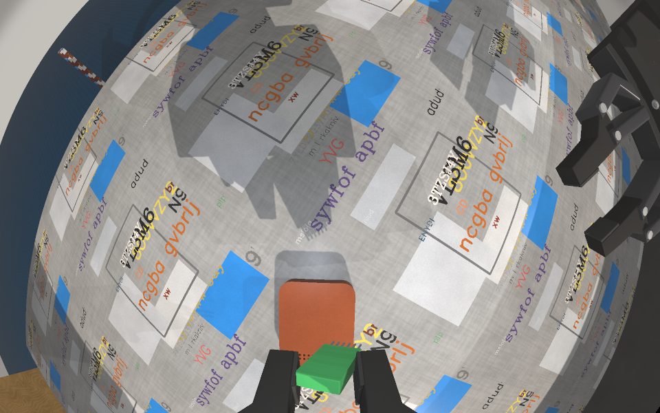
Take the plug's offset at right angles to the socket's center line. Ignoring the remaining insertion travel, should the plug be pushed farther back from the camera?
Yes.
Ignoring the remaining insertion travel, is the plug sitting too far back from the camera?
No.
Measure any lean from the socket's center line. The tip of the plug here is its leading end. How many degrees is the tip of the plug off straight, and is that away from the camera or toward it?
3°, toward the camera
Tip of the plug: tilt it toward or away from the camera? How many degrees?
Away, 3°
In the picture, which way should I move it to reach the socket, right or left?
left
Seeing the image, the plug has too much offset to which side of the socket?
The right
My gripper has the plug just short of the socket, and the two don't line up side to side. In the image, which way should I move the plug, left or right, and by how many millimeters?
Left, 22.0 mm
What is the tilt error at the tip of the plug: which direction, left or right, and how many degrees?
Right, 19°
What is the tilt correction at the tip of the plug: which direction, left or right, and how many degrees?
Left, 19°
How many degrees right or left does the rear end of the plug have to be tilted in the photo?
19° right.
